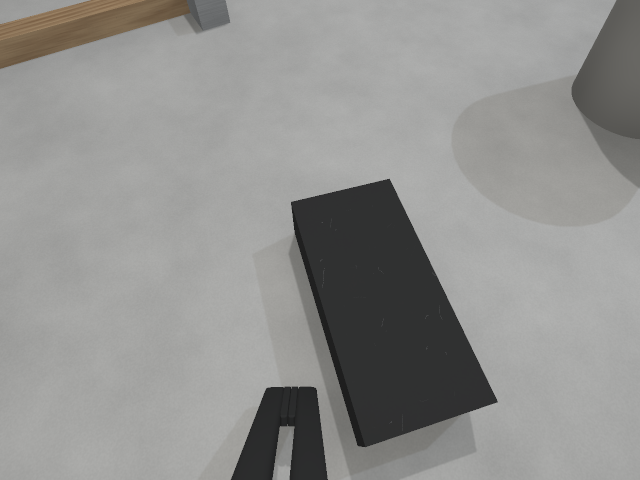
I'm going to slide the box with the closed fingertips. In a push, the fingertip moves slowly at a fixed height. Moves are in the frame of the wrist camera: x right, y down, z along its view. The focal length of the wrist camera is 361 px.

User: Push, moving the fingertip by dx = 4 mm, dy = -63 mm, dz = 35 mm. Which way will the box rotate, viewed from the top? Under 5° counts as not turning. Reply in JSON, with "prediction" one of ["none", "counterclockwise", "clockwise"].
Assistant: {"prediction": "clockwise"}
